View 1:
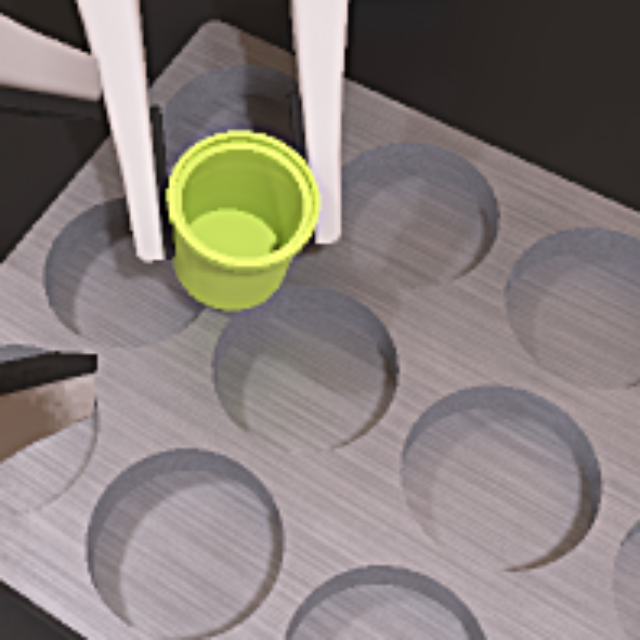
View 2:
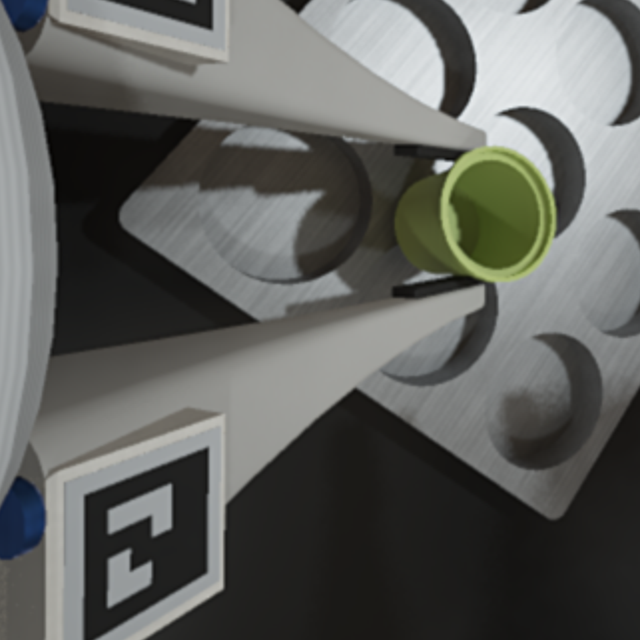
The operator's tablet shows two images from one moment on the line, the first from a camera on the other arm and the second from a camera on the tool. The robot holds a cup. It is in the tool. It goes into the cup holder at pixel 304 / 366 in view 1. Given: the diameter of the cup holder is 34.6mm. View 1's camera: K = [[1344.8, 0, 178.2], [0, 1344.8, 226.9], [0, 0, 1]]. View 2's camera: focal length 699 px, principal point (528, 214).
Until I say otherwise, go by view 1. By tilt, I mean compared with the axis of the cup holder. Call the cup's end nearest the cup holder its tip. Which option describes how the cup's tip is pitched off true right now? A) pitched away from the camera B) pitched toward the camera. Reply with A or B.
A
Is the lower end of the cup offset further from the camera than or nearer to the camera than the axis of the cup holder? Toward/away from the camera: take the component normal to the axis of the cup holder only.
further
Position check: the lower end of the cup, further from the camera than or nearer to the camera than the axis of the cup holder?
further
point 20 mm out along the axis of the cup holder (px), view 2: (571, 175)
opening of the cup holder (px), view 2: (527, 177)
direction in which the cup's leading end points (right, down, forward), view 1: [-0.07, 0.45, 0.89]
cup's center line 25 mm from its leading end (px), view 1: (243, 198)
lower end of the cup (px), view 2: (439, 225)
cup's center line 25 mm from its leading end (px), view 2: (501, 213)
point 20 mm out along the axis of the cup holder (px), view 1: (304, 313)
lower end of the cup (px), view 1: (229, 257)
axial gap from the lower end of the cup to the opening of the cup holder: 2 mm
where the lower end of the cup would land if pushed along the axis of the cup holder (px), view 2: (436, 225)
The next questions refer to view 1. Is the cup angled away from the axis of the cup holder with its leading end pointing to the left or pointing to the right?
left
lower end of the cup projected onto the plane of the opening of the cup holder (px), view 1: (230, 263)
